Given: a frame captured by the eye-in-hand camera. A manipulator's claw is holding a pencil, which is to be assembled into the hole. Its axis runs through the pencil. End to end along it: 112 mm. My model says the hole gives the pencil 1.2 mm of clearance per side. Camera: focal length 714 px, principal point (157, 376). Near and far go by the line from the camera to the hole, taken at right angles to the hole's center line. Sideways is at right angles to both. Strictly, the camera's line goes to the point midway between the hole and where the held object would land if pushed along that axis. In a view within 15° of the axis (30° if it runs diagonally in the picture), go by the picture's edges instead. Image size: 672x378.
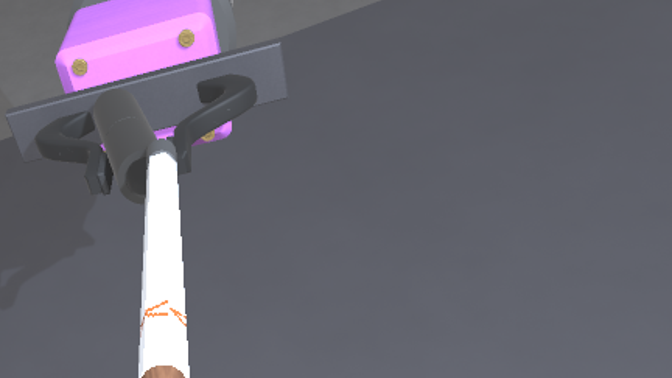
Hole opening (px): (145, 177)
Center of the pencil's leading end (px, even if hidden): (161, 151)
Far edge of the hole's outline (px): (153, 193)
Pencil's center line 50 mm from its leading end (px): (162, 236)
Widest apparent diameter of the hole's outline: 39 px
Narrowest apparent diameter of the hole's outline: 36 px
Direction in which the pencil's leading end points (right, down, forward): [0.00, -0.57, 0.82]
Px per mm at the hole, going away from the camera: 3.8
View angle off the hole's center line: 24°

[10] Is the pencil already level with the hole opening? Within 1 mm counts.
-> Yes
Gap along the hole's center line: 0.6 mm
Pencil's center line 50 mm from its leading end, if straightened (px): (210, 244)
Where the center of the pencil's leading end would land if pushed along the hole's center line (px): (161, 151)
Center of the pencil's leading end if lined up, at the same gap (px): (145, 178)

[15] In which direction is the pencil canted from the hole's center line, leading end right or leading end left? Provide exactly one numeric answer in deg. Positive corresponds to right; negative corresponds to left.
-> 9

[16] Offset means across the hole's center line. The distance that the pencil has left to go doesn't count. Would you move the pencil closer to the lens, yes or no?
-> No

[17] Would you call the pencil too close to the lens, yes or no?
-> Yes

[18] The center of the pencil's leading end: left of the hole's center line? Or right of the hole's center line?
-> Right

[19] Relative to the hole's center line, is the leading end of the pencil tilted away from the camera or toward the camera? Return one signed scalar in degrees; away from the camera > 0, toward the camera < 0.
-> 7
